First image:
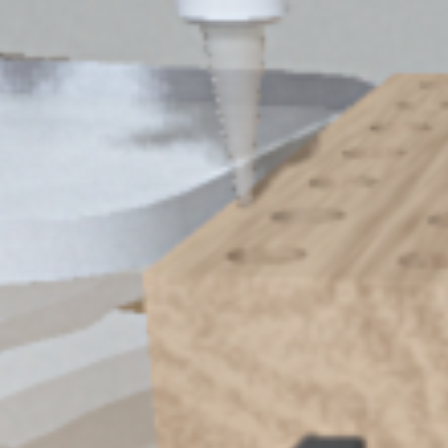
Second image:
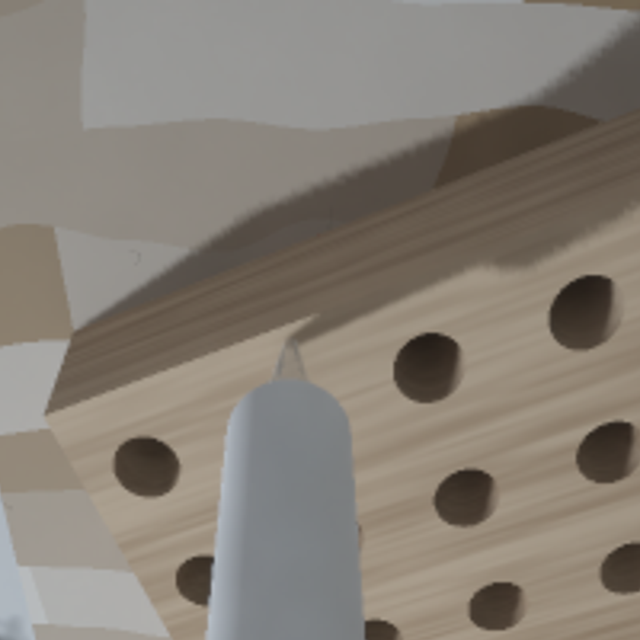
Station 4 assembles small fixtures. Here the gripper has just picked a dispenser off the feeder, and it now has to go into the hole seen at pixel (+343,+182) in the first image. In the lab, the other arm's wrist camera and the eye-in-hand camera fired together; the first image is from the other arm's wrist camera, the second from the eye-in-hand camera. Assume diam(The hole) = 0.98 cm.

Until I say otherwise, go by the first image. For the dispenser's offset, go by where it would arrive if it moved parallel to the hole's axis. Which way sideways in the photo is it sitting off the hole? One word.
left
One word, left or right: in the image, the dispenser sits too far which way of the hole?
left
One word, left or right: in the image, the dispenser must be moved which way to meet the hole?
right
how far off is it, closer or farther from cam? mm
closer, 13.3 mm
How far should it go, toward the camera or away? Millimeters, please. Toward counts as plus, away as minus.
-13.3 mm
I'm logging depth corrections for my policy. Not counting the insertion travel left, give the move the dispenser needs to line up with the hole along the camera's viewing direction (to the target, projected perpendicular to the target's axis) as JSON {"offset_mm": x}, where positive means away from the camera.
{"offset_mm": 13.3}
